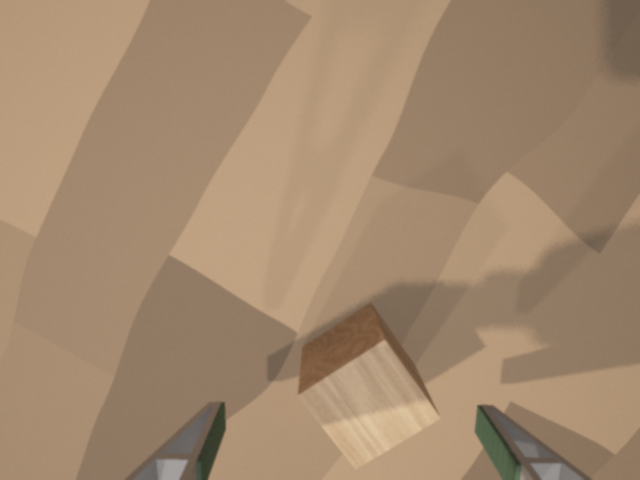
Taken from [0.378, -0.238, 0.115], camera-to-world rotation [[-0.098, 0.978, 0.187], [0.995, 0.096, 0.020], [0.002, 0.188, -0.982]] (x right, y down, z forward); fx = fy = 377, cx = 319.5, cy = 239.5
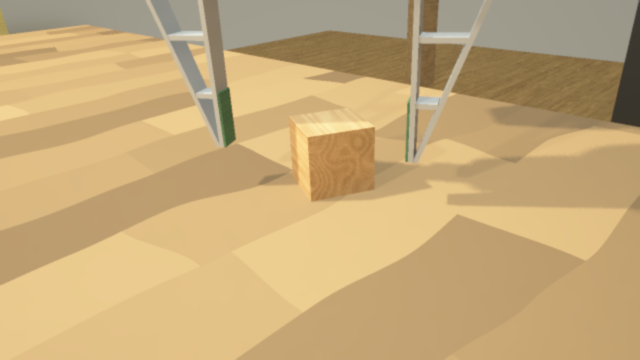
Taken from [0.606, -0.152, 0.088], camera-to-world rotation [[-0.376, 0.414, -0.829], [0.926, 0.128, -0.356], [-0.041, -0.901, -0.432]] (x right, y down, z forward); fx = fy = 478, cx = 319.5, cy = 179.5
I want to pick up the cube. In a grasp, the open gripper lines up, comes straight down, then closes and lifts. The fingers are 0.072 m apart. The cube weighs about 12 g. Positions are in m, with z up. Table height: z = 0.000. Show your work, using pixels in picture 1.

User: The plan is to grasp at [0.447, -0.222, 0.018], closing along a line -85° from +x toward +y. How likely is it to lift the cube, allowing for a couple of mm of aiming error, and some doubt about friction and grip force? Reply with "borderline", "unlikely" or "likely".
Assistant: Open fingertips: [225, 415] and [475, 418]
Their height above the table: 0.018 m
Way in: clear.
The fingers overlap it by 0.009 m from their tips.
They meet a corner or a slope.
That's too steep for friction to hold.
Answer: unlikely
